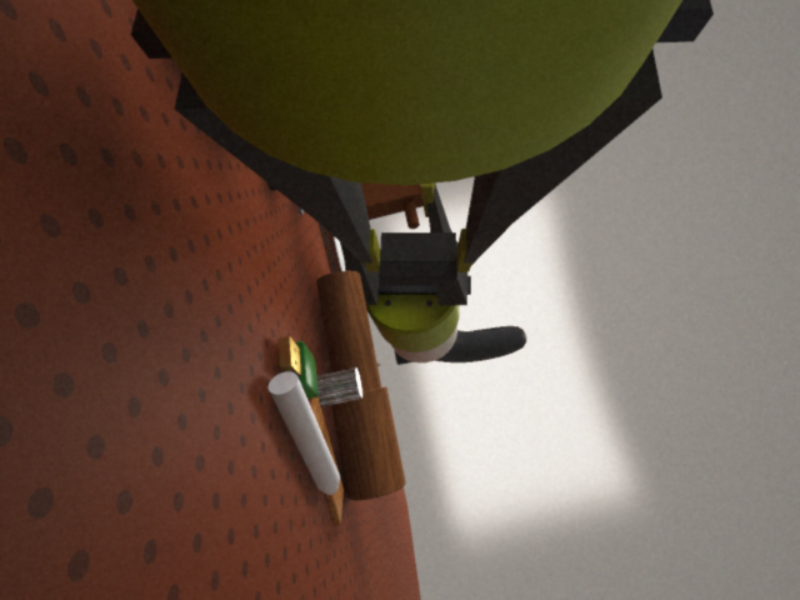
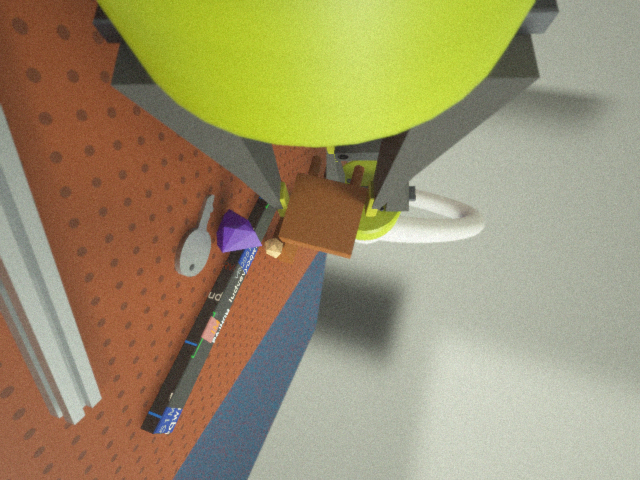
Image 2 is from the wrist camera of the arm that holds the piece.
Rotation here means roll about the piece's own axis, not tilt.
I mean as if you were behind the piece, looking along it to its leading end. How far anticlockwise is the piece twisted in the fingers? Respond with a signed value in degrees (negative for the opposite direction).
1

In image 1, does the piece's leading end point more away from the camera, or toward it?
Toward
